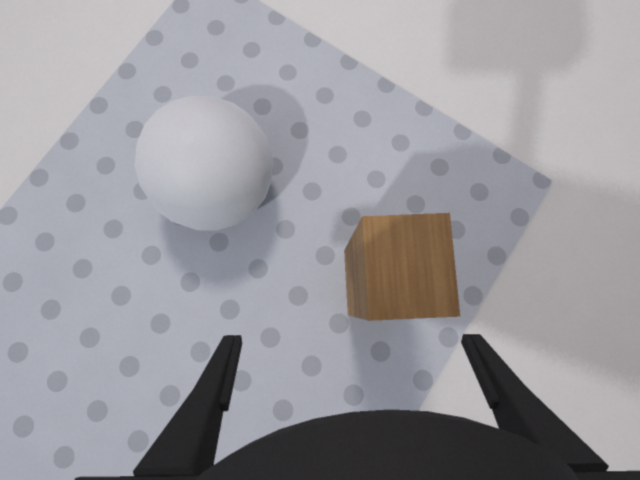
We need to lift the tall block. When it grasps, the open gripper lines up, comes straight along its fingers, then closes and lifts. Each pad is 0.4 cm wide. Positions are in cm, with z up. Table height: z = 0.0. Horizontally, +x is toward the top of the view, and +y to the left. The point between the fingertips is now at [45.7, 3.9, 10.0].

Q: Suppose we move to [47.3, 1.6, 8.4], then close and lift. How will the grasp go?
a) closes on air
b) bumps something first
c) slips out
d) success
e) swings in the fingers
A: d

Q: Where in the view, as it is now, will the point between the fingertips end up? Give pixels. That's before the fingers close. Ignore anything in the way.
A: [411, 289]

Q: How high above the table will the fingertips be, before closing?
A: 8.4 cm

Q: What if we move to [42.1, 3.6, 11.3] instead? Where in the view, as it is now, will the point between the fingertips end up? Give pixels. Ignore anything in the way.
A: [368, 475]

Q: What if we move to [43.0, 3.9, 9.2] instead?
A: [351, 418]
